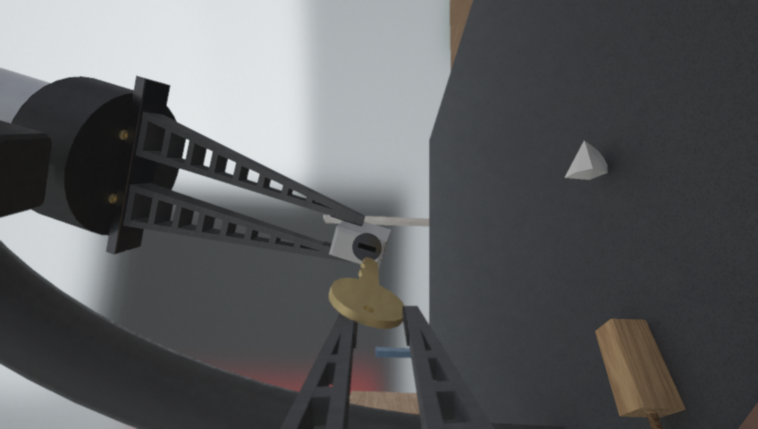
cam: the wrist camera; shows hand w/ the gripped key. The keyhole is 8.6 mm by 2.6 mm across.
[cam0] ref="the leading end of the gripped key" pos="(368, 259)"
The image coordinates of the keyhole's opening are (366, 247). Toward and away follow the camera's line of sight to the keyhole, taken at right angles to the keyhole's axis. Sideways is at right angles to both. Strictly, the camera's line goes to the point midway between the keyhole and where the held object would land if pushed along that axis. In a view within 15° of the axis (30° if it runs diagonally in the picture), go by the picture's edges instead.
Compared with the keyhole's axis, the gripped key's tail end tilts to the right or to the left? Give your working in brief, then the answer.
Tip at (368, 259)
50 mm back along its center line: (367, 314)
If it were straight, that would be at (348, 301)
The difference has a component of 22.7 px to the right
At about 3.12 px/mm, that's 22.7 / 3.12 = 7.3 mm
Its tail end leans asin(7.3 / 50) = 8° that way, so its tip points to the left
So: right
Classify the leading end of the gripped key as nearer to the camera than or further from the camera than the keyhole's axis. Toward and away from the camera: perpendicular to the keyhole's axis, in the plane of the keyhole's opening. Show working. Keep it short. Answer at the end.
Tip at (368, 259), keyhole at (366, 247)
Gap along the axis ≈ 7.4 mm
Pushed straight in, it lands at (370, 255)
Its miss has a component of 5.2 px further from the camera
Scale that way ≈ 2.07 px/mm
Offset = 5.2 / 2.07 = 2.5 mm
So: further
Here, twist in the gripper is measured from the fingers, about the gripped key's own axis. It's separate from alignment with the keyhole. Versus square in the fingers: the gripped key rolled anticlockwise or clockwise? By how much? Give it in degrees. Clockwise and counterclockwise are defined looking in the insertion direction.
clockwise, 21°
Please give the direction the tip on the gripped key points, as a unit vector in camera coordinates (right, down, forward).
[-0.02, -0.23, 0.97]
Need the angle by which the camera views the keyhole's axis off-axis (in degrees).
16°
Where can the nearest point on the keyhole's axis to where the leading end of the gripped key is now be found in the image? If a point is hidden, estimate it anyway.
(364, 251)
